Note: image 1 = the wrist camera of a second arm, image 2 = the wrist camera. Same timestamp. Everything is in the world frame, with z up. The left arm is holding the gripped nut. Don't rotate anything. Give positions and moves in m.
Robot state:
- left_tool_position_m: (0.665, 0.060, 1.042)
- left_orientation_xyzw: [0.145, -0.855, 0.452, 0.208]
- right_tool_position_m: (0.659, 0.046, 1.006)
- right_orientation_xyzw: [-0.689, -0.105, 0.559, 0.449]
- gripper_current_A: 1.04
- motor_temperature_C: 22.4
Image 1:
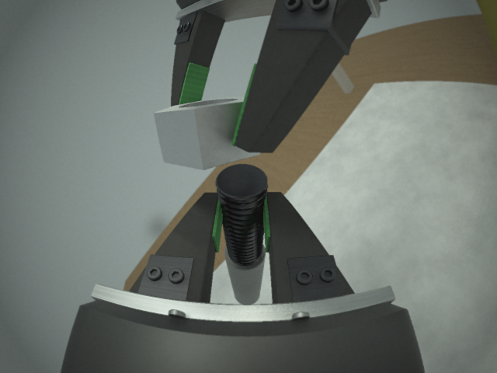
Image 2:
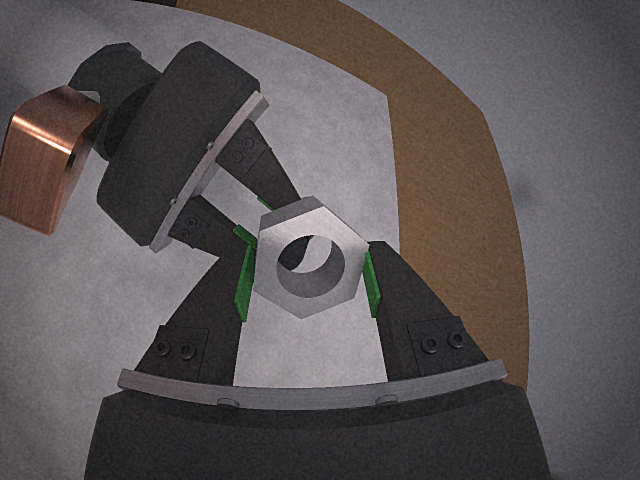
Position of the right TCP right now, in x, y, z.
(0.659, 0.046, 1.006)
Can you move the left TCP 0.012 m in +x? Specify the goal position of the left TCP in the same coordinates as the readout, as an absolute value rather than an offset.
(0.677, 0.060, 1.042)
